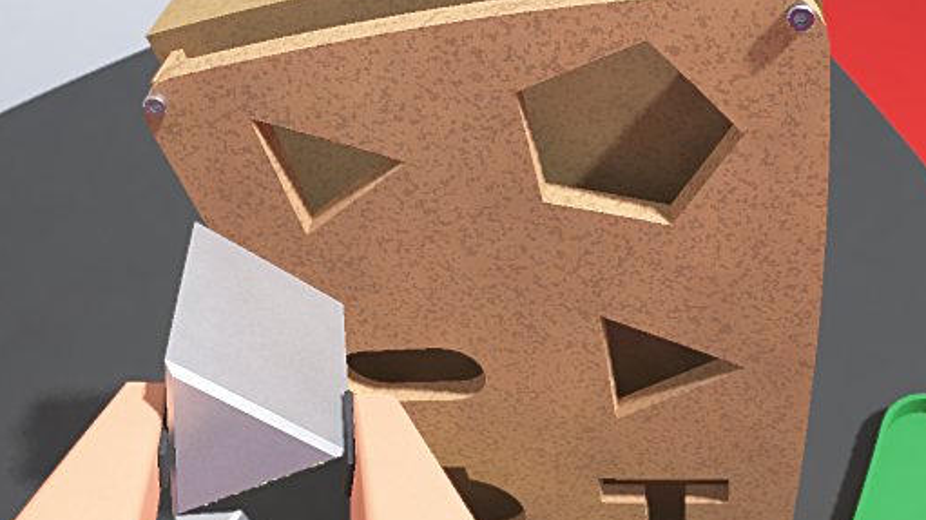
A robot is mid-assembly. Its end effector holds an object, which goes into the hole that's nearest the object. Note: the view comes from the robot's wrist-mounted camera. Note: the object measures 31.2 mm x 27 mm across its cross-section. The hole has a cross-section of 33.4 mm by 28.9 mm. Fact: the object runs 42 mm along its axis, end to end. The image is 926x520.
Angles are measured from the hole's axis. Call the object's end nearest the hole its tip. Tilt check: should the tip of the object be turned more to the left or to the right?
right
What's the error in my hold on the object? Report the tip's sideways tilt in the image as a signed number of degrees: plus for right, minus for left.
-9°
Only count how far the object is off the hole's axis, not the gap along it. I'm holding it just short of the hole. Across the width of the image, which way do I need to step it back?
To the right.
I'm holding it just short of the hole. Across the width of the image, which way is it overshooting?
To the left.
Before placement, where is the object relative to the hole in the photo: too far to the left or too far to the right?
It's too far to the left.
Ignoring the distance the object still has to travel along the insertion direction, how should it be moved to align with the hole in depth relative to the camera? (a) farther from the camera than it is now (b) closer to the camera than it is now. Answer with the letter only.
a
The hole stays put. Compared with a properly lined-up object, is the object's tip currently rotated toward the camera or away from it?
The tip is rotated 19° away from the camera.
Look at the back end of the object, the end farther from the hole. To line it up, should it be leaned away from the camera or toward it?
Away
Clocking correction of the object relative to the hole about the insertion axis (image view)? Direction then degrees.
CCW 23 deg
